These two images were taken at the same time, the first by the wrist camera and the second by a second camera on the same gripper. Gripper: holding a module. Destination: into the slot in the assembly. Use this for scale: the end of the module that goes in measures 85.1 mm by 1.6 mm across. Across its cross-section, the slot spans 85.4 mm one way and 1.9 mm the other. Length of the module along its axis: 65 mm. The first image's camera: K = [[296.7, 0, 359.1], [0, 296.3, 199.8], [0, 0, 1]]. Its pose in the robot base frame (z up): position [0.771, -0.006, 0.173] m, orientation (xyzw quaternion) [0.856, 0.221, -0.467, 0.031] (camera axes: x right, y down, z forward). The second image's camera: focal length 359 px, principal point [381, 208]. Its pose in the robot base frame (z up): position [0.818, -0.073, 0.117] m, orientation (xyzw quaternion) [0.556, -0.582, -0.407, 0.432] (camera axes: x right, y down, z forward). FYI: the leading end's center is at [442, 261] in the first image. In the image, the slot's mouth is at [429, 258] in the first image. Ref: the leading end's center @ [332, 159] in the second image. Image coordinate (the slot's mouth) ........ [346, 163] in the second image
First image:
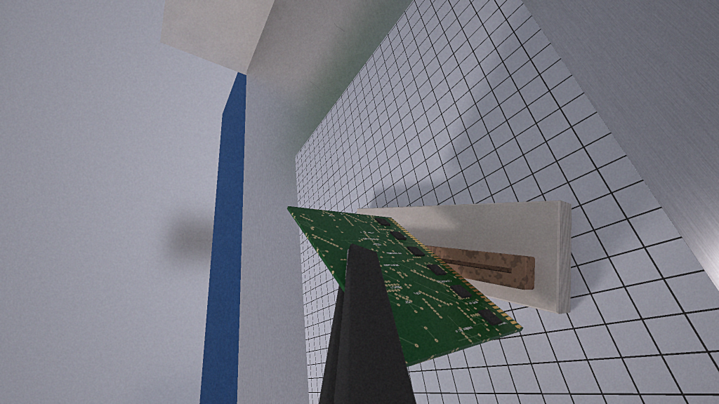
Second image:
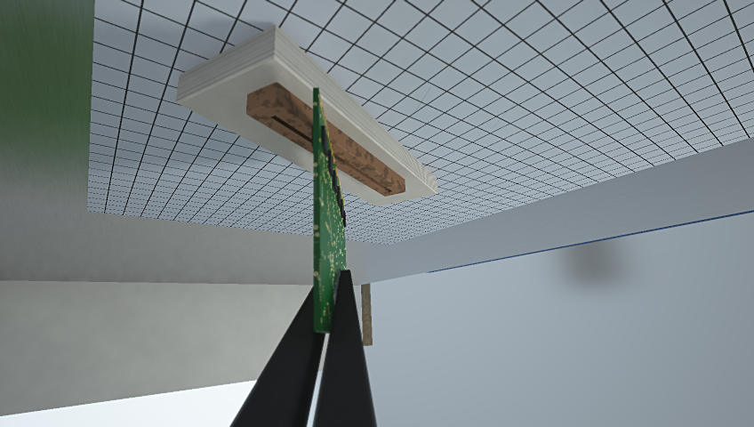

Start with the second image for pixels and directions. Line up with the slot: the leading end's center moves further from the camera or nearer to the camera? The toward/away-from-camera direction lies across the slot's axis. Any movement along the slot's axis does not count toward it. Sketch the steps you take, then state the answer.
The second image: leading end at [332, 159], slot at [346, 163]
The first image: leading end at [442, 261], slot at [429, 258]
Let g be the gap along the axis, d the offset away from the second image's camera, and s the offset to the right in the second image
s ≈ -5.3 mm
In the second image it looks -1.6 mm out along the axis: 0.91 g + 0.42 d + 0.01 s = -1.6
In the first image it looks 1.1 mm across the axis (down is positive): -0.6 d + 0.8 s = 1.1
Solving: g = 2.4 mm, d = -8.9 mm
Answer: Further
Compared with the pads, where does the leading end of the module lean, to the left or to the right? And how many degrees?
1° left
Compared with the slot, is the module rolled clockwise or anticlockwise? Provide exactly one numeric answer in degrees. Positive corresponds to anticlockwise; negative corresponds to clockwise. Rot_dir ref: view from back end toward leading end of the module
-29
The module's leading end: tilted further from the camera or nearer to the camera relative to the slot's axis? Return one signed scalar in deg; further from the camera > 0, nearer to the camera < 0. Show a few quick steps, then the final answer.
Leading end at [332, 159]
30 mm back along its center line: [334, 232]
If it were straight, that would be at [333, 233]
The difference has a component of 1.0 px nearer to the camera
At about 0.64 px/mm, that's 1.0 / 0.64 = 1.6 mm
Its back end leans asin(1.6 / 30) = 3° that way, so its leading end points further from the camera
Answer: 3
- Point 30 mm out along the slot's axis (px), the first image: [384, 255]
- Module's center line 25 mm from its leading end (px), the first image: [405, 262]
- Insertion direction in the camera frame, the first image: [0.81, 0.15, 0.56]
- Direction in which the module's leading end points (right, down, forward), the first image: [0.79, 0.12, 0.60]
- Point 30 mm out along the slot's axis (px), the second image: [347, 232]
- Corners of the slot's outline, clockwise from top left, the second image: [274, 119], [278, 117], [391, 190], [387, 191]
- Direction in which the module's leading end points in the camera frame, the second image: [-0.07, -0.94, 0.34]
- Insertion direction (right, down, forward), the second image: [-0.05, -0.95, 0.29]
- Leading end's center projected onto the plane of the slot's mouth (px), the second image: [332, 153]
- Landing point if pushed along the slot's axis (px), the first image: [445, 261]
